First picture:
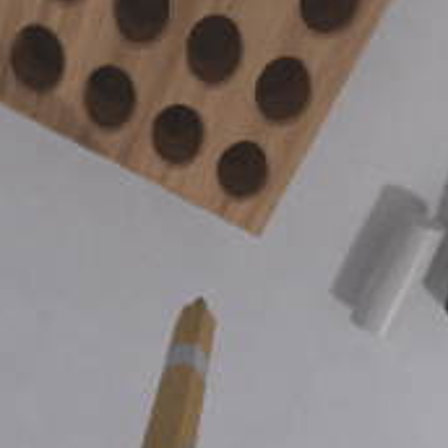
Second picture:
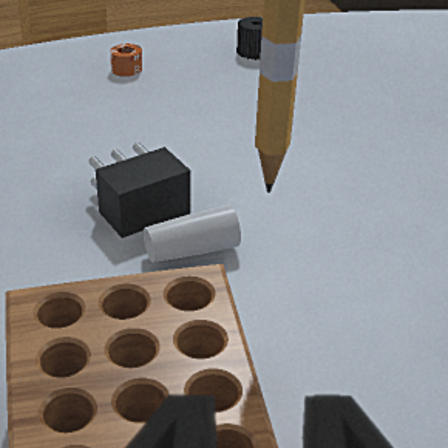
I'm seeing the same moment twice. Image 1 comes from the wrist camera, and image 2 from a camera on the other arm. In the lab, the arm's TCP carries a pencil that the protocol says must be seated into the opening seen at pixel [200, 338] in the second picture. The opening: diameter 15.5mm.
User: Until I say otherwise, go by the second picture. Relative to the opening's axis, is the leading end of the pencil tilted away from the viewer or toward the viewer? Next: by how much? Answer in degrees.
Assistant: 6.5° away

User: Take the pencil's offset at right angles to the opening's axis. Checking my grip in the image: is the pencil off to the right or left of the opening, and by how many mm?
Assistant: Right, 19.5 mm

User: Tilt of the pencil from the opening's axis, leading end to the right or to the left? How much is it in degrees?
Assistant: 0.0°

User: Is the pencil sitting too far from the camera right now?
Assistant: Yes

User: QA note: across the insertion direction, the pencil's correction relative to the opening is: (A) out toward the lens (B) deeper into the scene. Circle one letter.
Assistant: A
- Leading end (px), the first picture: (201, 298)
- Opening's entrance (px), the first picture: (177, 135)
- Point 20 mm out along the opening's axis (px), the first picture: (175, 154)
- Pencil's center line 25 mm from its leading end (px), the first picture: (193, 331)
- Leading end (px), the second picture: (268, 191)
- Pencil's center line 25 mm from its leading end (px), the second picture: (274, 128)
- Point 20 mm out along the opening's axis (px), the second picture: (200, 292)
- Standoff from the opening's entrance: 40.4 mm
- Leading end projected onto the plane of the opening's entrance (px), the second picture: (261, 287)
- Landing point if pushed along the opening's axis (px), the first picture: (200, 247)

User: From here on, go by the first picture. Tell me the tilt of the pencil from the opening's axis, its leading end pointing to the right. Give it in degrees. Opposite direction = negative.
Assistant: 4.9

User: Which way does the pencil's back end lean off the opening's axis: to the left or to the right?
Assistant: Left

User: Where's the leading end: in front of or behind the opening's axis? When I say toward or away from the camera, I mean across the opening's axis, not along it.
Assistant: Behind

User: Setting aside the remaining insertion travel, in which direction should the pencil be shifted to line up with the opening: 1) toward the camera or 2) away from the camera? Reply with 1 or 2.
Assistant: 1
